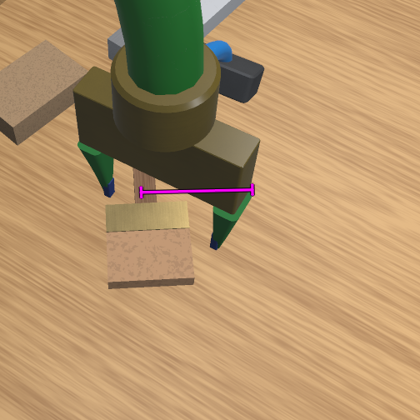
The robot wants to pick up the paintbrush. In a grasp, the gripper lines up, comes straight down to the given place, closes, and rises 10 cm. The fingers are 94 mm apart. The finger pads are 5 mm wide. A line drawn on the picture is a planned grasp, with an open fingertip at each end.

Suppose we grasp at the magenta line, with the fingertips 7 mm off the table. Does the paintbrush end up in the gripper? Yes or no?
No
